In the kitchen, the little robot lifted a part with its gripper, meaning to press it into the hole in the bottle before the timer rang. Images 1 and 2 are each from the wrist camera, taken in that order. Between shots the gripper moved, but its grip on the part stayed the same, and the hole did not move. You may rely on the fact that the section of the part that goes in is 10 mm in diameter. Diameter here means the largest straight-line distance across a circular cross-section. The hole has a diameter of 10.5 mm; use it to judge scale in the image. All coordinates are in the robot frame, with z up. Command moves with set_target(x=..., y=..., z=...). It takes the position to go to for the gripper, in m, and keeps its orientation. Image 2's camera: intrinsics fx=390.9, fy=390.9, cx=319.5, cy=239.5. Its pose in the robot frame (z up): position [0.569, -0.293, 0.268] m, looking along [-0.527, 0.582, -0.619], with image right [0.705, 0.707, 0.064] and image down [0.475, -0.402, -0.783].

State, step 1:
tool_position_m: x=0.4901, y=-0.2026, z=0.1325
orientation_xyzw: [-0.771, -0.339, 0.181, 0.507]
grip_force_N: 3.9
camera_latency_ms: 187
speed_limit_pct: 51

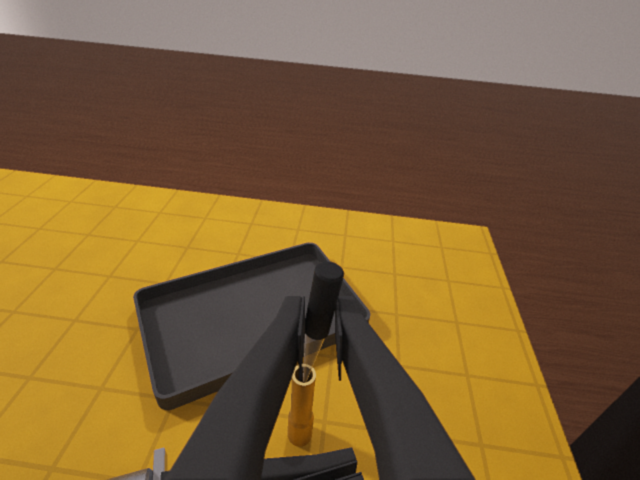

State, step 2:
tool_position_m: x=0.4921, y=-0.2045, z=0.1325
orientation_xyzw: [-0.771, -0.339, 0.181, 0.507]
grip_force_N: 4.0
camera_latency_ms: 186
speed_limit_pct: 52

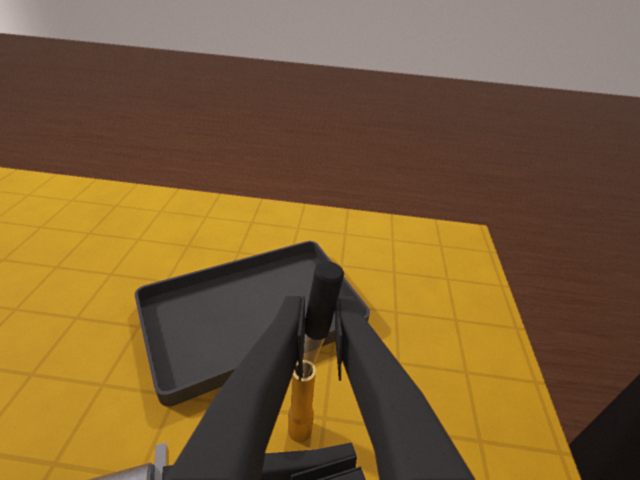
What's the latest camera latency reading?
186 ms
